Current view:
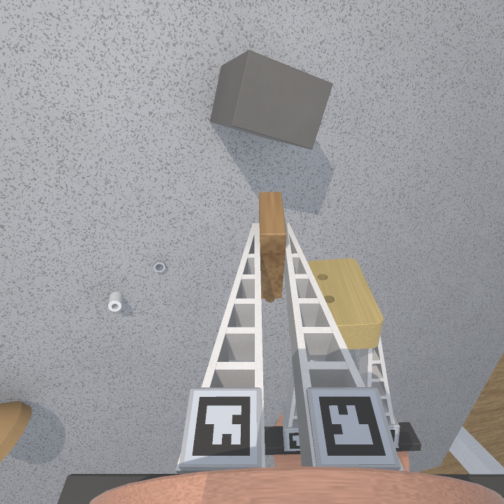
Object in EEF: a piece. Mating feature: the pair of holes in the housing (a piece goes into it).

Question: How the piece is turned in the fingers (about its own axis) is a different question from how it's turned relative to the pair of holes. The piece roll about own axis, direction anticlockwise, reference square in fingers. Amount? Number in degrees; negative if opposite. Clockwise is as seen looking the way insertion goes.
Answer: 0
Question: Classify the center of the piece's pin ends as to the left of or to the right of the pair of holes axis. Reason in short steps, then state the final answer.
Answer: Tip at x=269, y=285, pair of holes at x=325, y=287
Gap along the axis ≈ 3.5 mm
Pushed straight in, it lands at x=269, y=291
Its miss has a component of 56.0 px to the left
Scale that way ≈ 2.01 px/mm
Offset = 56.0 / 2.01 = 27.9 mm
Answer: Left
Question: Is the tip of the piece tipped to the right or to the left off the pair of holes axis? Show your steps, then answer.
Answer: Tip at x=269, y=285
30 mm back along its center line: x=270, y=239
If it were straight, that would be at x=265, y=233
The difference has a component of 6.0 px to the right
At about 2.27 px/mm, that's 6.0 / 2.27 = 2.6 mm
Its tail end leans asin(2.6 / 30) = 5° that way, so its tip points to the left
Answer: Left
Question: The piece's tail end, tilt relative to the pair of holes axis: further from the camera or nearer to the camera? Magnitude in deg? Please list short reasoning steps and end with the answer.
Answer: If it were straight, the piece would be seen about 50° from end-on
It's seen about 41° from end-on
Its tail end leans 50 - 41 = 9° nearer to the camera, so its tip points further from the camera
Answer: 9° nearer
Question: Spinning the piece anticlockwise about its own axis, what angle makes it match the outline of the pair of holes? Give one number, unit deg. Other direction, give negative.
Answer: 0
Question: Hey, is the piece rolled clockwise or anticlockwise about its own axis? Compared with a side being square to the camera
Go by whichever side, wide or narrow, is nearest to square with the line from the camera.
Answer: Anticlockwise
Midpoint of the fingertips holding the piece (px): x=270, y=231
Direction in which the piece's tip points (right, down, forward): [0.01, 0.74, 0.68]
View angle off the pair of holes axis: 50°
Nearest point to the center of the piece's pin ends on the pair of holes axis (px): x=325, y=282
